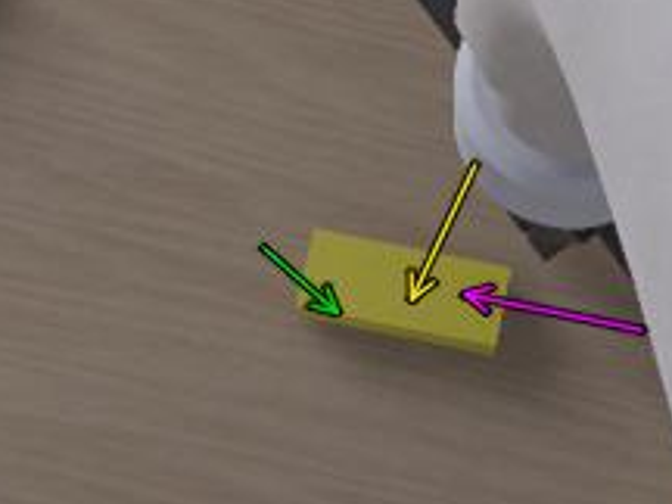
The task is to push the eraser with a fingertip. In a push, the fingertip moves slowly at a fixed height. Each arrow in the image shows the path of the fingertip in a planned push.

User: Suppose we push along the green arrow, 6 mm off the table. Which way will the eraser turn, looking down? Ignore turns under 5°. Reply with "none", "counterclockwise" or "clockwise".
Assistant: counterclockwise
